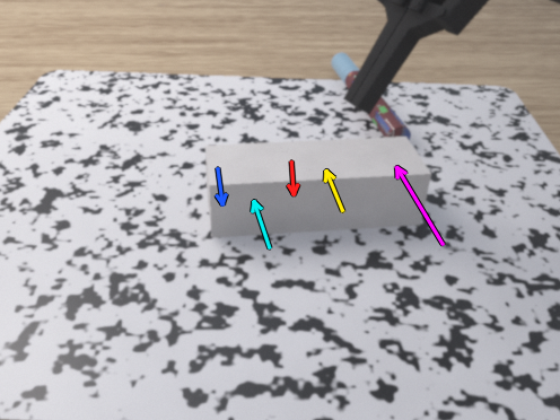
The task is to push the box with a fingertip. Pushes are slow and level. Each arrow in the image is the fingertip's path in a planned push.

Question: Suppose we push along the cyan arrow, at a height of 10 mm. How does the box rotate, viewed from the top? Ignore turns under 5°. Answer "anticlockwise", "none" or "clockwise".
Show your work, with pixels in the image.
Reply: The push goes from (269, 247) to (254, 201).
In the image, it goes mostly up.
The center of mass is at (312, 185). Projected to the push's height, it's at (311, 195).
The push's line passes left of the center of mass.
Pushing up, left of the center of mass, turns it clockwise.
Answer: clockwise
